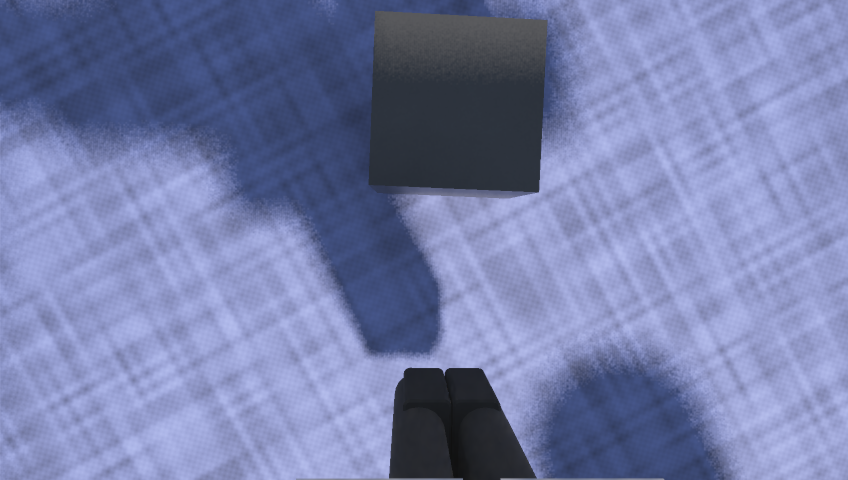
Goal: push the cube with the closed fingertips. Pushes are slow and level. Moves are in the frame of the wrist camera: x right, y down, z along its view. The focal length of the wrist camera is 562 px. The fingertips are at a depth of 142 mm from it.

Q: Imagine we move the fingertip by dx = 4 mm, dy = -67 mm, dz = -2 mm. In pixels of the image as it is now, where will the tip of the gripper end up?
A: (458, 155)

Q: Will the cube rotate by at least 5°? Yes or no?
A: No
